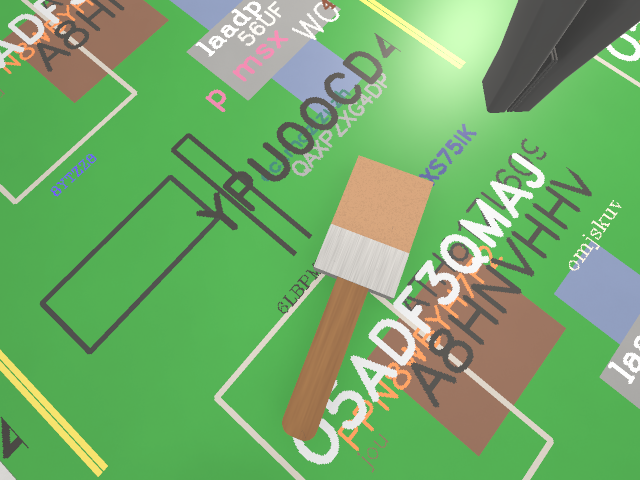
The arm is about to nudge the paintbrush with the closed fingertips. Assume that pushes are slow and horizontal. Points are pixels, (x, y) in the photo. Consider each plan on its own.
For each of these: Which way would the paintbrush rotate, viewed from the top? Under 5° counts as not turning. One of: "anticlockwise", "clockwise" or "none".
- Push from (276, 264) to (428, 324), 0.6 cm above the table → anticlockwise
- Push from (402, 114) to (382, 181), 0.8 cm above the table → none
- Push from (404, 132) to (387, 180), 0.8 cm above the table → none
